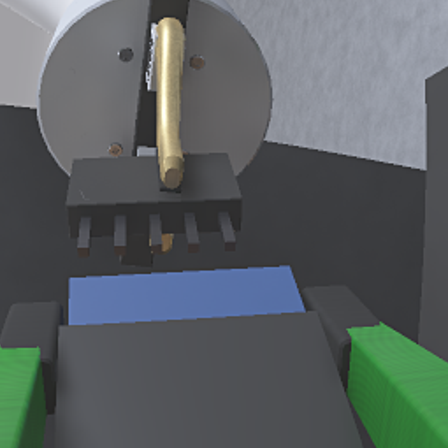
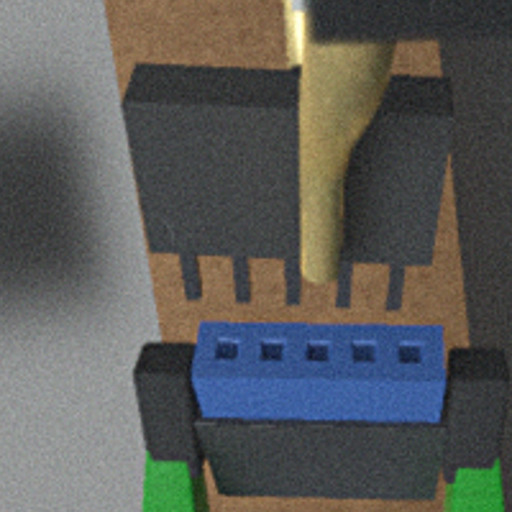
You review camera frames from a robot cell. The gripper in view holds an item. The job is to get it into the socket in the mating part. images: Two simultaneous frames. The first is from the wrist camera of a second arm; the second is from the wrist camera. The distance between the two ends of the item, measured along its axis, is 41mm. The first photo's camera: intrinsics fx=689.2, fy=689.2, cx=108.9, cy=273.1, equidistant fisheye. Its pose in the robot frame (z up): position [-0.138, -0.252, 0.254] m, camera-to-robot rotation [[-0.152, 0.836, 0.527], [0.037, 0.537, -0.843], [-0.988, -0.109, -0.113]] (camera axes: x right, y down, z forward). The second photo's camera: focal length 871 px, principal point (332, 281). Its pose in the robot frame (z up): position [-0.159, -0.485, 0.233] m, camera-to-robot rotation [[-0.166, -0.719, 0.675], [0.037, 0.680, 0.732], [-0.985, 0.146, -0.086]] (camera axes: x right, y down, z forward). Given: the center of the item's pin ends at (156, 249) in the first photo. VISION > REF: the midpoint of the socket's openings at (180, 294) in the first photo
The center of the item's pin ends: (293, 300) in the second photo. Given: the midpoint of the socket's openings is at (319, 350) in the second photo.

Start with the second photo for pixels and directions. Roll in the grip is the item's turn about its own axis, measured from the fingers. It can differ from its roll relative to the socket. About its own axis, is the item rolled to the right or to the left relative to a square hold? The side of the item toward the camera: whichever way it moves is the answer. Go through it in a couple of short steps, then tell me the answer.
Across its leading end, its midline runs from (187, 294) to (400, 305)
Square in the fingers, that would run from (185, 307) to (399, 293)
So it's rolled about 9° to the left
Final answer: Left
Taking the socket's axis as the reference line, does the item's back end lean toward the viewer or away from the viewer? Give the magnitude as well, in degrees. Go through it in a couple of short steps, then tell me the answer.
Leading end at (293, 300)
30 mm back along its center line: (290, 155)
If it were straight, that would be at (280, 171)
The difference has a component of 16.1 px away from the viewer
At about 5.42 px/mm, that's 16.1 / 5.42 = 3.0 mm
Its back end leans asin(3.0 / 30) = 6° that way, so its leading end points toward the viewer
Final answer: Away, 6 degrees
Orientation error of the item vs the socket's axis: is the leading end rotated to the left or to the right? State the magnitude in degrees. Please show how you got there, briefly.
Leading end at (293, 300)
30 mm back along its center line: (290, 155)
If it were straight, that would be at (280, 171)
The difference has a component of 12.1 px to the right
At about 7.47 px/mm, that's 12.1 / 7.47 = 1.6 mm
Its back end leans asin(1.6 / 30) = 3° that way, so its leading end points to the left
Final answer: Left, 3 degrees
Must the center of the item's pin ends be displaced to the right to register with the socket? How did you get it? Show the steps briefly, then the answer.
Leading end at (293, 300), socket at (319, 350)
Gap along the axis ≈ 15.2 mm
Pushed straight in, it lands at (298, 349)
Its miss has a component of 20.0 px to the left
Scale that way ≈ 5.73 px/mm
Offset = 20.0 / 5.73 = 3.5 mm
Final answer: Yes
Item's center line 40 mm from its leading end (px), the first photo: (151, 171)
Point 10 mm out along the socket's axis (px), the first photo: (175, 262)
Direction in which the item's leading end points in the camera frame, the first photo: [-0.02, 0.55, -0.83]
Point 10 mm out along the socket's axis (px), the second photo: (316, 319)
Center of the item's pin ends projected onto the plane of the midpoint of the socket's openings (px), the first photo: (163, 295)
